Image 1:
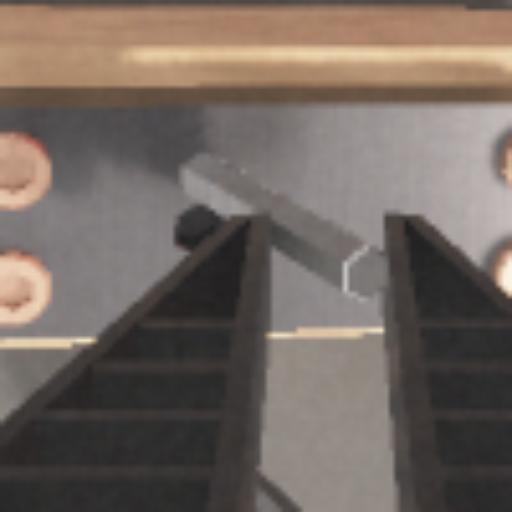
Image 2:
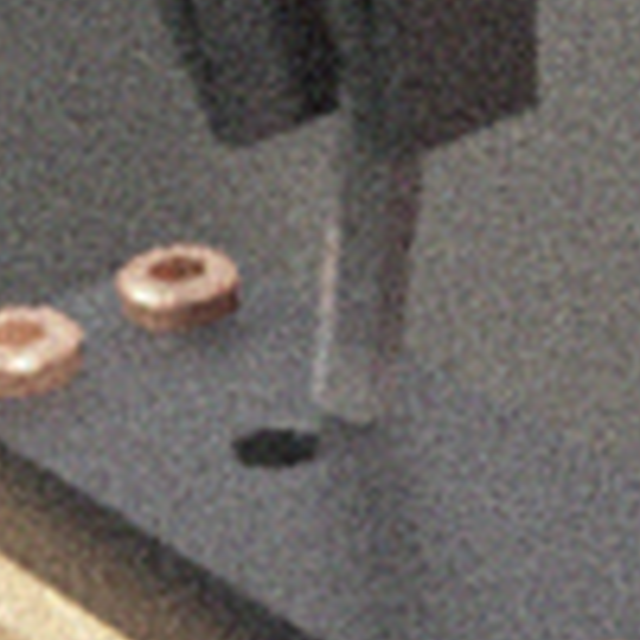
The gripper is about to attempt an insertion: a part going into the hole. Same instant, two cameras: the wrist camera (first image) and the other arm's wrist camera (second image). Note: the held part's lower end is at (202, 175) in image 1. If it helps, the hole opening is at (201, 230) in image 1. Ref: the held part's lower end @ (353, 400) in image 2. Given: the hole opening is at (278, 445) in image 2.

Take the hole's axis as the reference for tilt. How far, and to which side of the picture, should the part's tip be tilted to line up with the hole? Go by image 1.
14.0° to the right
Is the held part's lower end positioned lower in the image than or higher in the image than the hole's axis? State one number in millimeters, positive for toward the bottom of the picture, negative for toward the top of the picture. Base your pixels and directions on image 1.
-5
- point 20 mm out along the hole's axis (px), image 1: (245, 299)
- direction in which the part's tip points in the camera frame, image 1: [-0.47, -0.28, 0.84]
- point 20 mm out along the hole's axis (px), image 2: (243, 96)
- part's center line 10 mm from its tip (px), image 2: (369, 252)
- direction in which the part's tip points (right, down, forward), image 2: [-0.16, 0.71, 0.68]
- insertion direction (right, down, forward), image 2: [0.01, 0.83, 0.55]
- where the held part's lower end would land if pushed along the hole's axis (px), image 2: (354, 409)
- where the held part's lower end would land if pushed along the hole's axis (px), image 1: (201, 173)
